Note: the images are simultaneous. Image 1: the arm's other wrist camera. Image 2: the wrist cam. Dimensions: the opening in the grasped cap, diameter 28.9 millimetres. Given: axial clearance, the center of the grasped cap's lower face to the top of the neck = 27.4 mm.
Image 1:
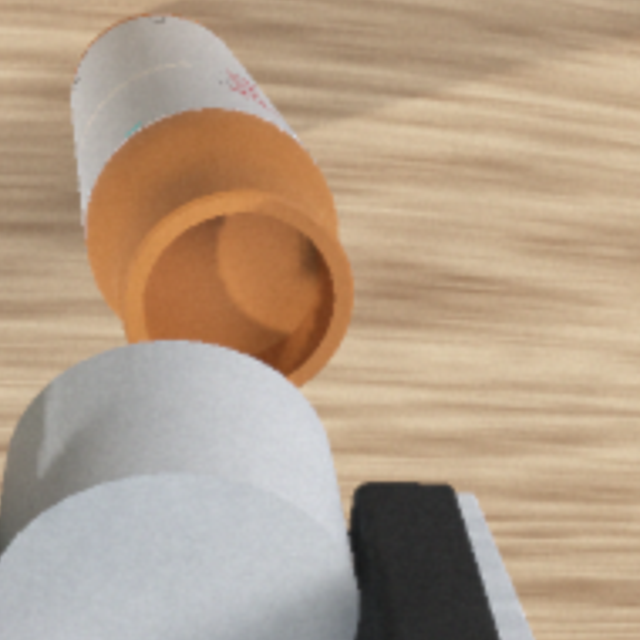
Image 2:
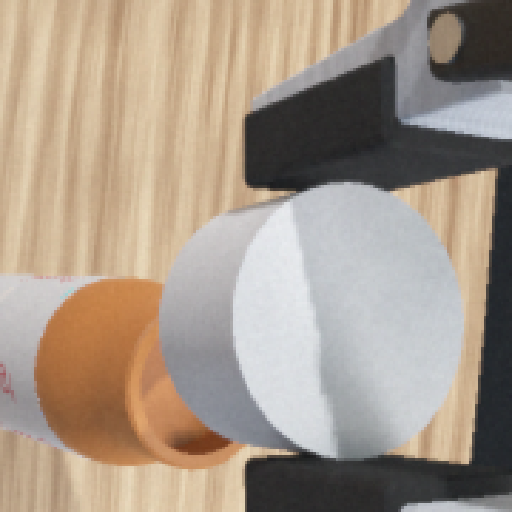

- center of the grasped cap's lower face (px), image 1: [168, 479]
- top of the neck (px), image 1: [239, 304]
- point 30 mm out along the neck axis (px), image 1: [284, 423]
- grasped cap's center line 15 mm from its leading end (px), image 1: [171, 580]
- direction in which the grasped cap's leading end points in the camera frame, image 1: [0.00, -0.66, 0.75]
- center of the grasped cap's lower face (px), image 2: [269, 325]
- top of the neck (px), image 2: [202, 385]
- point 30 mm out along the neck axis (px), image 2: [321, 405]
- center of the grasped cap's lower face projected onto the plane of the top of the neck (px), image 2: [165, 316]
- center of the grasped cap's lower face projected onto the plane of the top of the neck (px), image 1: [147, 363]
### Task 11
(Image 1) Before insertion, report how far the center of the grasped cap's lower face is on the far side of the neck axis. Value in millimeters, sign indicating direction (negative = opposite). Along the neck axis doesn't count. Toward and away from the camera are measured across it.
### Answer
4.2
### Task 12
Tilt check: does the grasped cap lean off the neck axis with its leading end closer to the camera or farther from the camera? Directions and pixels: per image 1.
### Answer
closer
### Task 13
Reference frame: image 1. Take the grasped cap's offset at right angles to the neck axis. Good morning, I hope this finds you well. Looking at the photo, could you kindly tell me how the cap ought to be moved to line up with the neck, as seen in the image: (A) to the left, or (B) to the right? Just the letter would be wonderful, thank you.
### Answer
B
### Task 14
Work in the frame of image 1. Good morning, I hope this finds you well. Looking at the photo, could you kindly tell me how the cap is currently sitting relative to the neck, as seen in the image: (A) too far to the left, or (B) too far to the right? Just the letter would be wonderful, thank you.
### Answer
A
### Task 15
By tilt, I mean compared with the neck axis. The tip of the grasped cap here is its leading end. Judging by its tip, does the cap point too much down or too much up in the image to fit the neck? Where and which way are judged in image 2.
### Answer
down
